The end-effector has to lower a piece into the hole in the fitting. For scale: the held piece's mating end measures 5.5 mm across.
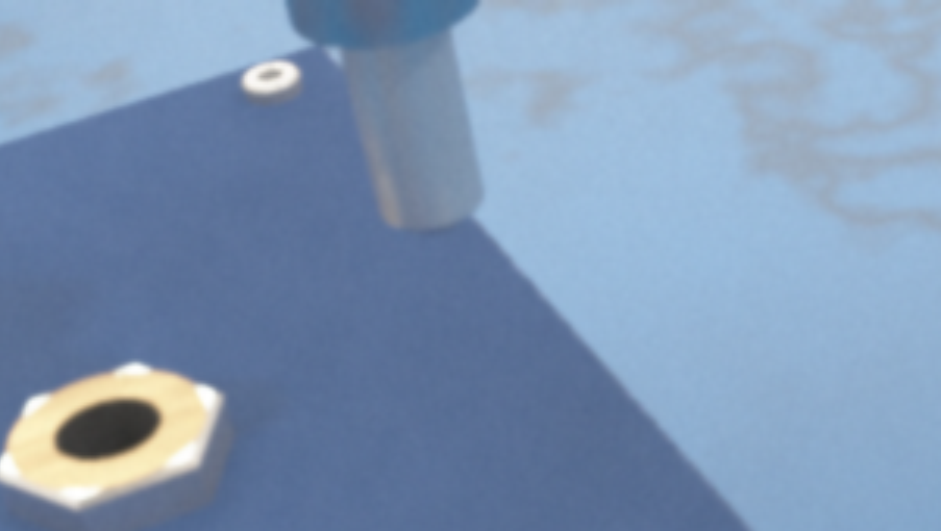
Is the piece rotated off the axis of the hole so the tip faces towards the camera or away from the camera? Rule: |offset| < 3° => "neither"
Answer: neither
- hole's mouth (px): [107, 429]
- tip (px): [435, 215]
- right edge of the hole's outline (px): [162, 415]
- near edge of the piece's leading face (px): [443, 233]
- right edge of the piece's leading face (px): [471, 206]
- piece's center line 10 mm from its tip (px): [391, 24]
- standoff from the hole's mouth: 10 mm
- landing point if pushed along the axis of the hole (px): [472, 378]
